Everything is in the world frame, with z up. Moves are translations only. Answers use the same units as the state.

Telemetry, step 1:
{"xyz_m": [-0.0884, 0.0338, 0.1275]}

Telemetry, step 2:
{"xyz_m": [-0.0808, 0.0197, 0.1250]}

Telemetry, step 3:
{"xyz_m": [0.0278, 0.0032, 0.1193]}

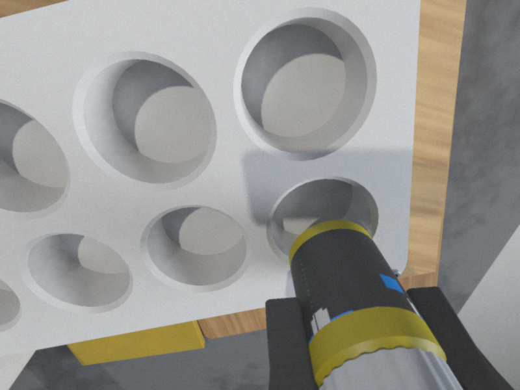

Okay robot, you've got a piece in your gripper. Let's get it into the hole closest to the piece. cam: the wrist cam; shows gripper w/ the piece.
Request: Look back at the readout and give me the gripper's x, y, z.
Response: [0.0278, 0.0032, 0.1193]

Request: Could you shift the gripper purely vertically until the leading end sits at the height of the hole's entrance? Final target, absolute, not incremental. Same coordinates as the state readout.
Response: [0.0278, 0.0032, 0.1155]

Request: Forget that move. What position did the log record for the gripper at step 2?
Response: [-0.0808, 0.0197, 0.1250]
